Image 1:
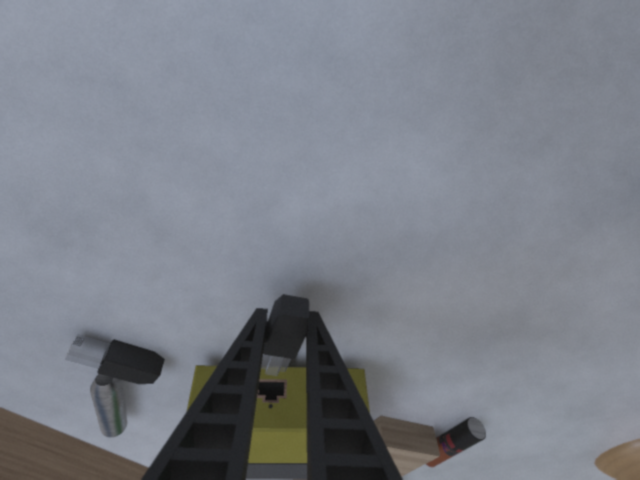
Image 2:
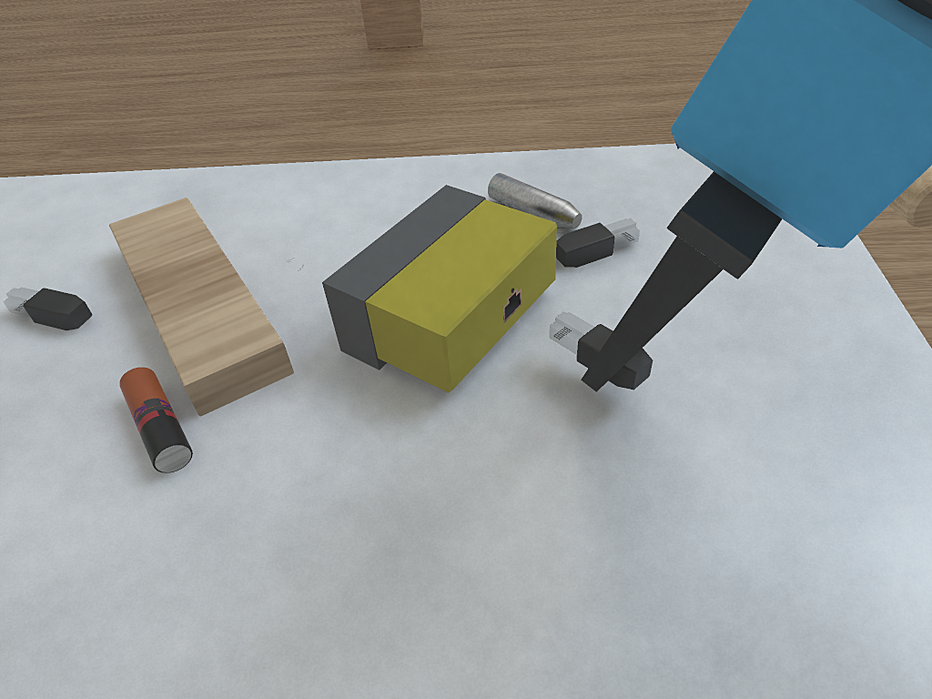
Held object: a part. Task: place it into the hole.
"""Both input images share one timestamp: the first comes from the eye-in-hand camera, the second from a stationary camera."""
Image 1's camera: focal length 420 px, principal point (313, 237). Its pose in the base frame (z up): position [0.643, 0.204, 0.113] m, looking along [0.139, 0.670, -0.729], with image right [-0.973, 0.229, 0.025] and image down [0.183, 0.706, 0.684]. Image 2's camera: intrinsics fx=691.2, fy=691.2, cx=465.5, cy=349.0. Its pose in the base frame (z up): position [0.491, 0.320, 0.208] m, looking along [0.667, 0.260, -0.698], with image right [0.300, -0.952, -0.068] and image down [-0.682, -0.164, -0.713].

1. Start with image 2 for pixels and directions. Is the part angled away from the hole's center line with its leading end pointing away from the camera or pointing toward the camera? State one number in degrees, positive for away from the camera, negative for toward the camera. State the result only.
7

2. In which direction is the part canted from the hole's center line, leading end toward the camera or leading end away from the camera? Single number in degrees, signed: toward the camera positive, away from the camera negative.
-7

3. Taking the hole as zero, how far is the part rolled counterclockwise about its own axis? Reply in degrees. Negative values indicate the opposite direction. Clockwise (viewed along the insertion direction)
-2

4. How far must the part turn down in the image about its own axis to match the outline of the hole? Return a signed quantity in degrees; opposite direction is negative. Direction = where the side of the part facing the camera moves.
2

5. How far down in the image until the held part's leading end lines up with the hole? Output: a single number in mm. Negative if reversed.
0

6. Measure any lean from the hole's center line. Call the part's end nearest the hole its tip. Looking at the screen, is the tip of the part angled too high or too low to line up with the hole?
Too high

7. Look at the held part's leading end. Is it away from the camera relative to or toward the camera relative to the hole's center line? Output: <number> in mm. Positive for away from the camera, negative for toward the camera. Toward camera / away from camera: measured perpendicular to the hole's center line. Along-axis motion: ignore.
0
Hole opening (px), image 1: (271, 388)
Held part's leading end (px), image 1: (272, 363)
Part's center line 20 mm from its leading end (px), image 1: (282, 337)
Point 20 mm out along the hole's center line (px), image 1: (272, 366)
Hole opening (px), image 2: (512, 305)
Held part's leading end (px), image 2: (558, 324)
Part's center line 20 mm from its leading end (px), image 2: (598, 348)
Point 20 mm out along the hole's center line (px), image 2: (554, 322)
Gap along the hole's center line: 22 mm
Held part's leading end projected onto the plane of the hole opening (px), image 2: (512, 306)
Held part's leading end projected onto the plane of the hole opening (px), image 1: (271, 388)
